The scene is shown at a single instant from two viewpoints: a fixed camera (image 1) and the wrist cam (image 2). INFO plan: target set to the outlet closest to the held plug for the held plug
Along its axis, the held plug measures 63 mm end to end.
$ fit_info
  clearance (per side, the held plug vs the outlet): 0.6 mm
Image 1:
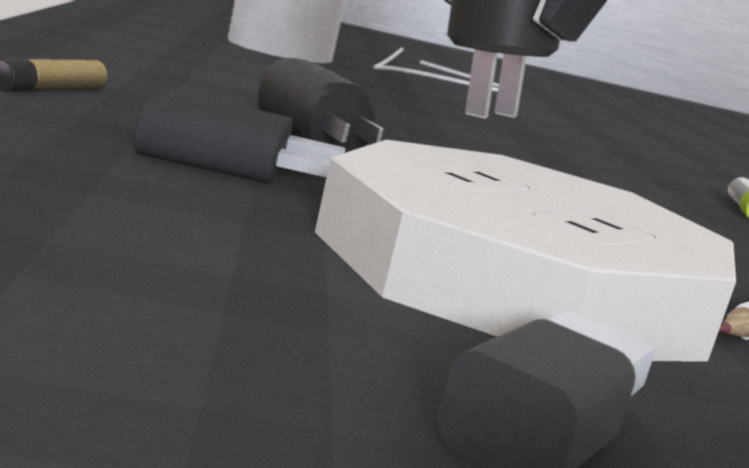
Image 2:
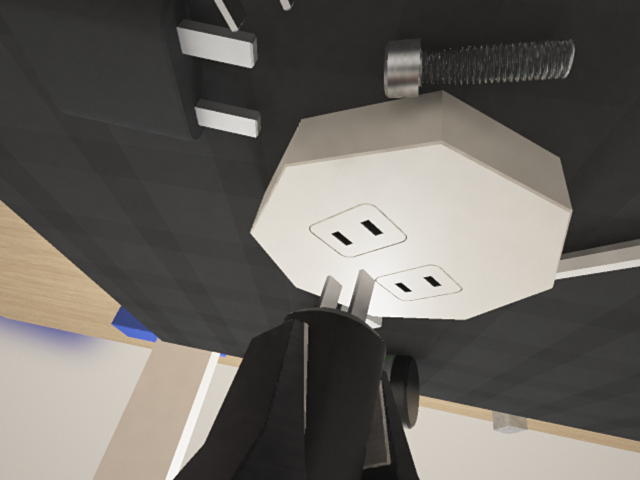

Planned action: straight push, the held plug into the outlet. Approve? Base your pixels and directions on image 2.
No. Tilt the held plug's back end 6° right, pivoting on its tip. Roll it 2° counterclockwise, as seen from its back end. Move the held plug 1 mm left and 1 mm farther from the camera. Then slide it straight in.

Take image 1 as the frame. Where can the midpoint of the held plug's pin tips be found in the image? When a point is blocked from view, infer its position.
(491, 115)

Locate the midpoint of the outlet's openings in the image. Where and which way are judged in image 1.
(473, 176)

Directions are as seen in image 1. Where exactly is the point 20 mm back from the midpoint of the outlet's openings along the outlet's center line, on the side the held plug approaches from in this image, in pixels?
(492, 103)

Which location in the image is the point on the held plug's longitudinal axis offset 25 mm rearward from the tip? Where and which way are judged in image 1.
(506, 18)

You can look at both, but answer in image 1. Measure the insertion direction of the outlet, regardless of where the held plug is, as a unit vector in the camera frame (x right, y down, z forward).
[-0.22, 0.93, 0.28]

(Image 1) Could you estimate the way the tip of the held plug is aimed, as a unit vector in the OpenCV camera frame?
[-0.12, 0.96, 0.26]

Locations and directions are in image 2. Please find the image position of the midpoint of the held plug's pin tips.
(350, 277)

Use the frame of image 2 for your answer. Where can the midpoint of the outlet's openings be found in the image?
(356, 233)

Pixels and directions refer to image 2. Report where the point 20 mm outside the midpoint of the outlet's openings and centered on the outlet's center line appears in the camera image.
(347, 287)

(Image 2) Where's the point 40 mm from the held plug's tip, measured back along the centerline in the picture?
(310, 415)

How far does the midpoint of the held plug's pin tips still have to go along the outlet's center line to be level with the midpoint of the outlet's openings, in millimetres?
17 mm

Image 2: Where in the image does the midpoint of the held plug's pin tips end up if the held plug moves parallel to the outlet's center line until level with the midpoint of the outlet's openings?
(358, 232)

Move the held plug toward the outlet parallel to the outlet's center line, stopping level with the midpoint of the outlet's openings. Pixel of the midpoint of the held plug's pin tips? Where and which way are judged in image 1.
(475, 176)
